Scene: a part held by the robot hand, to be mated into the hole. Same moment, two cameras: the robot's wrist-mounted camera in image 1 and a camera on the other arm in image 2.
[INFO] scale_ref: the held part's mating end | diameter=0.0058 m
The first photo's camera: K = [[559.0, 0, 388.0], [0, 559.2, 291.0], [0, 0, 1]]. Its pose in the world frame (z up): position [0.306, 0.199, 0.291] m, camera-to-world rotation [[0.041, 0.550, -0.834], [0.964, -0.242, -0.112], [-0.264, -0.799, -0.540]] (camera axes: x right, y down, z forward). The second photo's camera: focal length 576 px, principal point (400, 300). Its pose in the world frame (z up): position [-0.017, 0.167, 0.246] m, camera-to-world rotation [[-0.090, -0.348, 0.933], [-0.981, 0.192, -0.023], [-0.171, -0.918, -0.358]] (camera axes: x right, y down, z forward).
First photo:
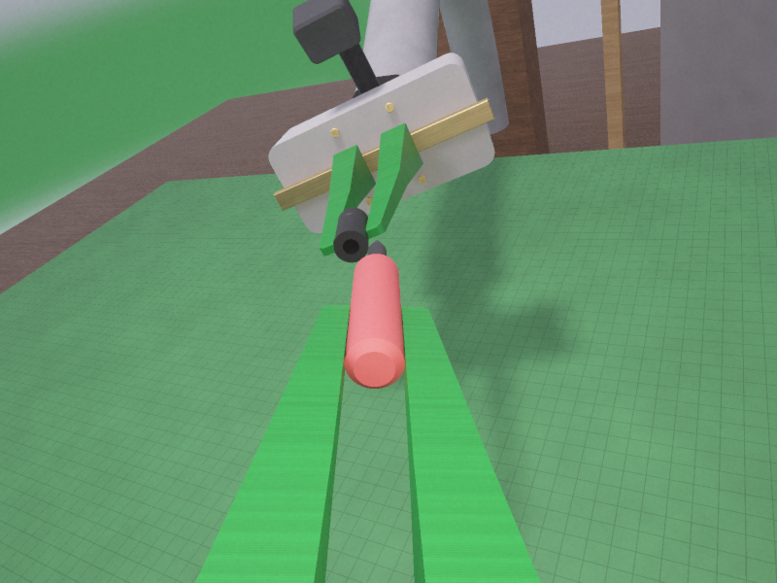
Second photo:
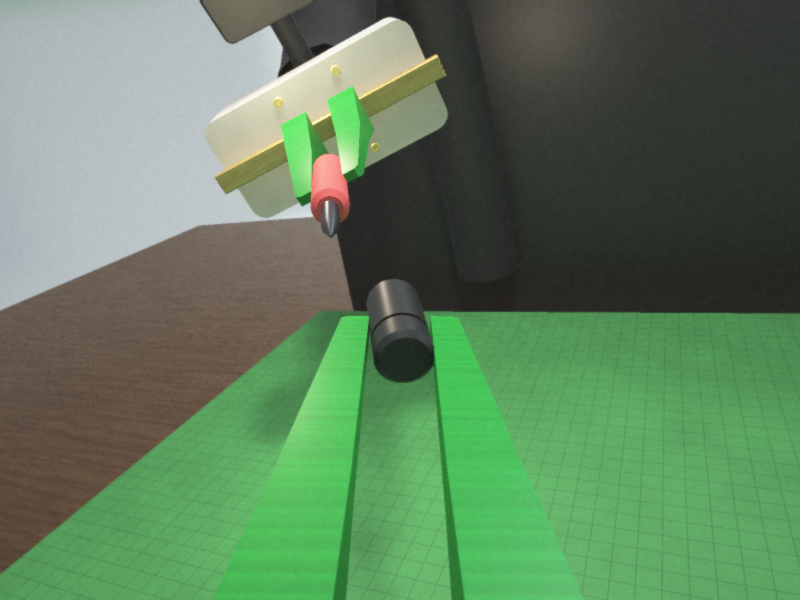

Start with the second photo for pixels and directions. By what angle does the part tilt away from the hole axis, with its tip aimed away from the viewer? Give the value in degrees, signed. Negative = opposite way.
+2
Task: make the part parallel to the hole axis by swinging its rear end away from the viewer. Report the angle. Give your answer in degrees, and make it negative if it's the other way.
+2
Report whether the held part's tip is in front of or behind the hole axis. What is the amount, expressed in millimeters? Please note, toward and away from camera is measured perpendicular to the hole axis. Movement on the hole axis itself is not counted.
9.5 mm in front
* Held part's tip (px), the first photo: (377, 241)
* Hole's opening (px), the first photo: (351, 246)
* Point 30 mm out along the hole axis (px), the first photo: (346, 282)
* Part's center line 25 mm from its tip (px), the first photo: (376, 272)
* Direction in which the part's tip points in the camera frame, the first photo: [-0.01, -0.44, 0.90]
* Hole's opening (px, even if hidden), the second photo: (393, 303)
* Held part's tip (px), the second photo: (330, 236)
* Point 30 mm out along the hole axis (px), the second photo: (383, 258)
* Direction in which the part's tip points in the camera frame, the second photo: [0.11, 0.46, -0.88]
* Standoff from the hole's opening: 27.7 mm
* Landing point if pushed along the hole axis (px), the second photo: (330, 275)
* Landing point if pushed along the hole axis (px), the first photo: (377, 211)
